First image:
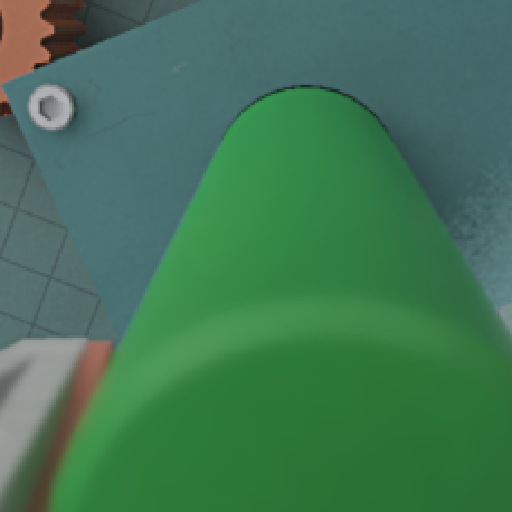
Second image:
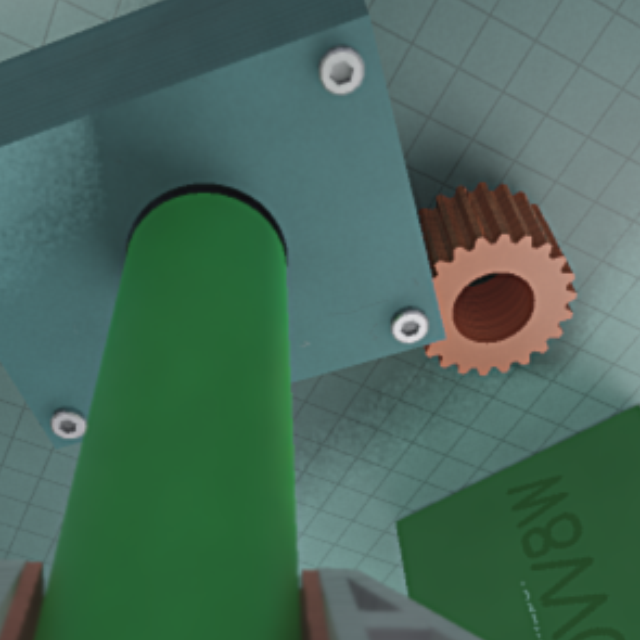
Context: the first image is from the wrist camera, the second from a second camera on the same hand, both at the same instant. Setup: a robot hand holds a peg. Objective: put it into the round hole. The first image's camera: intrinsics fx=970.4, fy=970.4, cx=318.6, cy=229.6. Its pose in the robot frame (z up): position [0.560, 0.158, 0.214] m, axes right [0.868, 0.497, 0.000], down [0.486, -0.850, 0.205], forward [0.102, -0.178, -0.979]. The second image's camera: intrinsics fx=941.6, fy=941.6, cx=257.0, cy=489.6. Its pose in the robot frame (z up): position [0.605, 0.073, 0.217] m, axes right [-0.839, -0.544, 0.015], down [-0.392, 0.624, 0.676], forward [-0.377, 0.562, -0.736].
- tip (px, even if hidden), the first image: [306, 180]
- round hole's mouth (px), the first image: [307, 179]
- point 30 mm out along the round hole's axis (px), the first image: [303, 222]
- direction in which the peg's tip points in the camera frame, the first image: [-0.02, -0.24, 0.97]
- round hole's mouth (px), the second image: [206, 260]
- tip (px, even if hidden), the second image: [206, 266]
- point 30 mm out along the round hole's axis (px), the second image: [201, 368]
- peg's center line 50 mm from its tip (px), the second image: [188, 461]
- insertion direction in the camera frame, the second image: [-0.02, -0.68, 0.74]
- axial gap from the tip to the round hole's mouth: 1.5 mm
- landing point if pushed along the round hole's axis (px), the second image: [207, 261]
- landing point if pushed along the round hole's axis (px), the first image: [306, 178]

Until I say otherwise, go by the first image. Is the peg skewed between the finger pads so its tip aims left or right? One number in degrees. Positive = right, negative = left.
-1

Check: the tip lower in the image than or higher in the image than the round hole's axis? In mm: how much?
higher, 0.2 mm

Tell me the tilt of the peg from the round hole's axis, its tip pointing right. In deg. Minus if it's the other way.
-1

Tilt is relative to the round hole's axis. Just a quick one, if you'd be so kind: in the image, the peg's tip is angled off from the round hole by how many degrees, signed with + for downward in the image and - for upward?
-2°
